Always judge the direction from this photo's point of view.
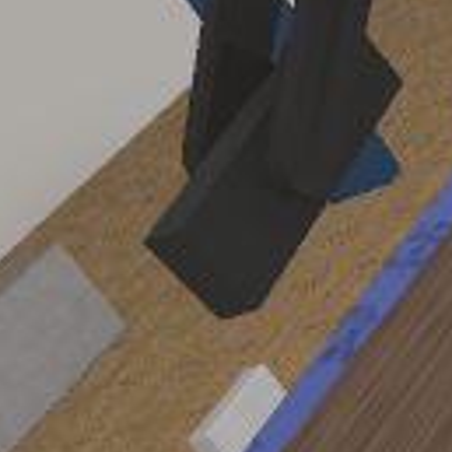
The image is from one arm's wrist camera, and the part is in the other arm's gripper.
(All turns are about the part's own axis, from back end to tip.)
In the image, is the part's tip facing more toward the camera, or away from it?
toward
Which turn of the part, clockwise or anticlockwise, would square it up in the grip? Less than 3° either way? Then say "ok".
clockwise
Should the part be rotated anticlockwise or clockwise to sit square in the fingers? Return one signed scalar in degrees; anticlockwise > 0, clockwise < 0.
-16
